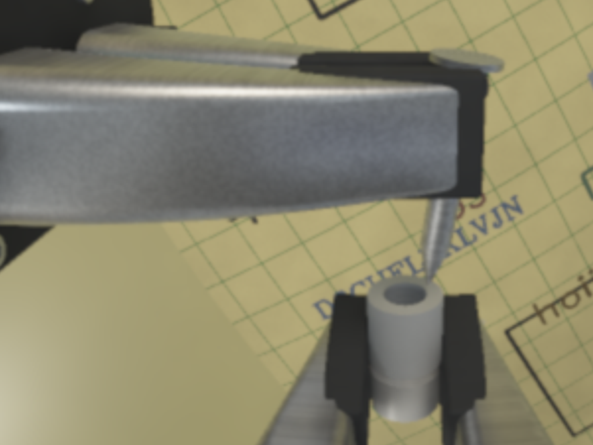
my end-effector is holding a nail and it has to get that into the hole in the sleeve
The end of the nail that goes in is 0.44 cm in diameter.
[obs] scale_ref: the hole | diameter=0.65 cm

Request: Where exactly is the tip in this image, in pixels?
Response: x=428, y=283
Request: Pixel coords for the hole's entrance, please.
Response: x=405, y=293
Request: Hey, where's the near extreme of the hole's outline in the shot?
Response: x=404, y=305
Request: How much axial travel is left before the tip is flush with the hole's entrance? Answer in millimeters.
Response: 3 mm
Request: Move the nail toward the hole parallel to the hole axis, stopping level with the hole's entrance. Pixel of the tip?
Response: x=427, y=300
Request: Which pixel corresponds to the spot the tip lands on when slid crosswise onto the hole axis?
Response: x=405, y=277
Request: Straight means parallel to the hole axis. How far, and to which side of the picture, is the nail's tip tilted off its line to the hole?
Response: 8° to the left
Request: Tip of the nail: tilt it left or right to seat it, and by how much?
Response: Right by 8°
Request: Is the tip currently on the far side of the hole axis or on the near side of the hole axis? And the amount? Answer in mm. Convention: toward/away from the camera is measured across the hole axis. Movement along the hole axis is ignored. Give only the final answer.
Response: near side, 2 mm
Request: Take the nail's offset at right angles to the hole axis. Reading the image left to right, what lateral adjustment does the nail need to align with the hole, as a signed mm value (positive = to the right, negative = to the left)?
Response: -3 mm
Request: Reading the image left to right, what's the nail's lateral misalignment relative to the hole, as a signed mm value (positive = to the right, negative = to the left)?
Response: +3 mm
